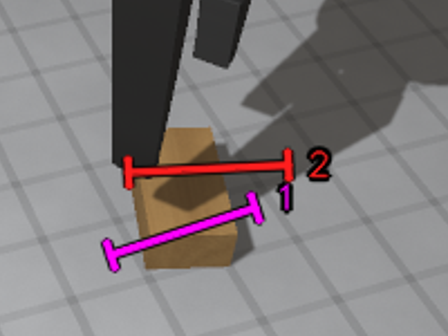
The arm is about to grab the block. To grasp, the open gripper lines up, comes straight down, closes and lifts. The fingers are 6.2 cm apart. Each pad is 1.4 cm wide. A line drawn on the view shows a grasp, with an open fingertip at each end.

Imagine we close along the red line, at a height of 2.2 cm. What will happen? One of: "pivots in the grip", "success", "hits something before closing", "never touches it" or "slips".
never touches it
